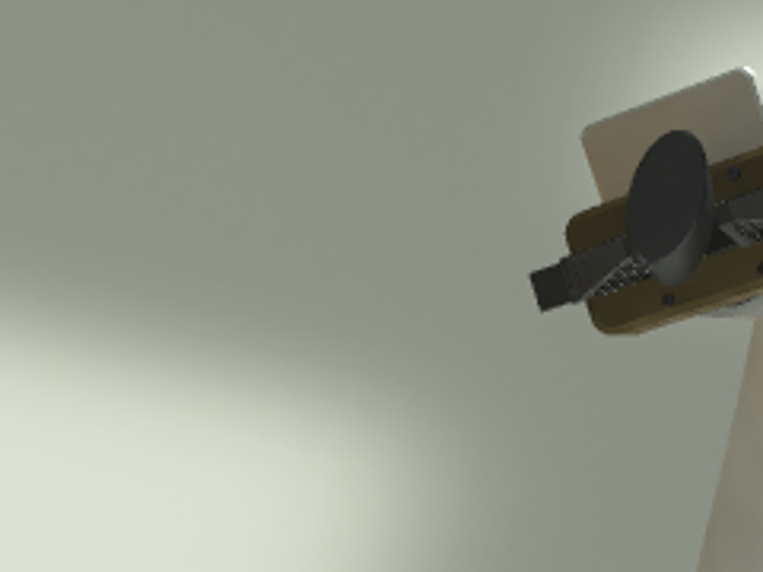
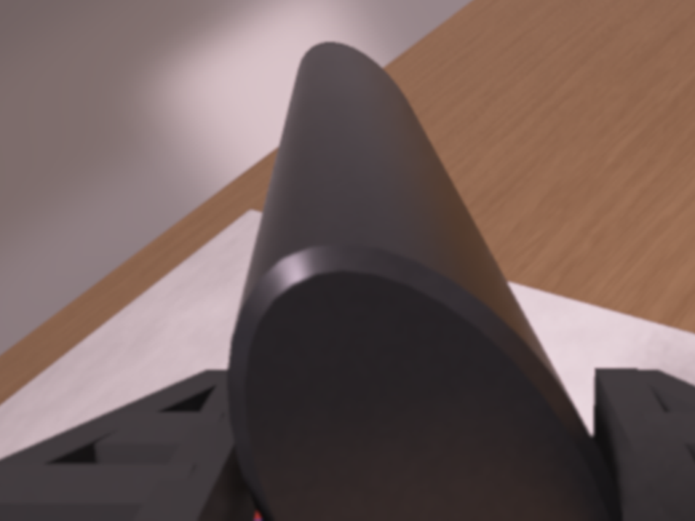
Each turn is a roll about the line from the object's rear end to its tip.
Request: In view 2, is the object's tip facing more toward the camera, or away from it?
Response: away
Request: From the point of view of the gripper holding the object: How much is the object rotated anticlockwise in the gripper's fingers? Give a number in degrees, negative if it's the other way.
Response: 30
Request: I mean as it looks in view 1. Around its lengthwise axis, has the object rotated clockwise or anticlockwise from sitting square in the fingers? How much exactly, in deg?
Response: clockwise, 30°
